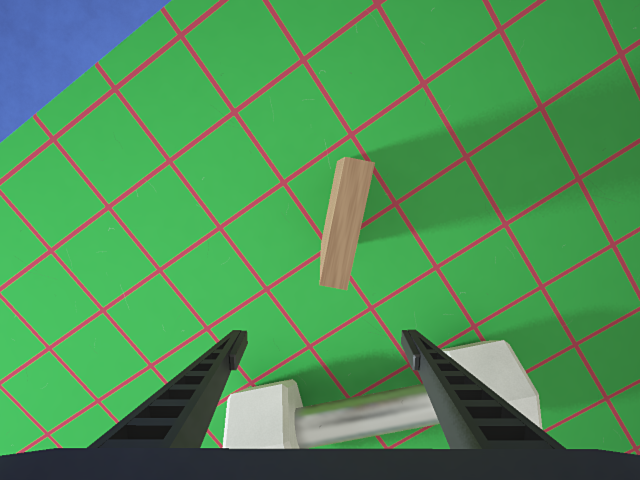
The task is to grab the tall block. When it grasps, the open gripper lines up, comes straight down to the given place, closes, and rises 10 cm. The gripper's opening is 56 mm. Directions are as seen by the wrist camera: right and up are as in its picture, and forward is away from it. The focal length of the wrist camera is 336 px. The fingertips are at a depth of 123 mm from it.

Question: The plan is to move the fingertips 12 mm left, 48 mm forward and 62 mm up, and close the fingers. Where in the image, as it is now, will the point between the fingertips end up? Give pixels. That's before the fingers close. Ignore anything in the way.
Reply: (300, 187)

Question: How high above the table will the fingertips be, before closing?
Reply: 46 mm

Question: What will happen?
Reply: A finger hits the tall block on the way in.

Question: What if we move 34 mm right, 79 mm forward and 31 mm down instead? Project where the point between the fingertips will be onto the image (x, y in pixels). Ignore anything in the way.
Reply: (379, 350)

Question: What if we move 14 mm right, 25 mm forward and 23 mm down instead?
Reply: (355, 373)
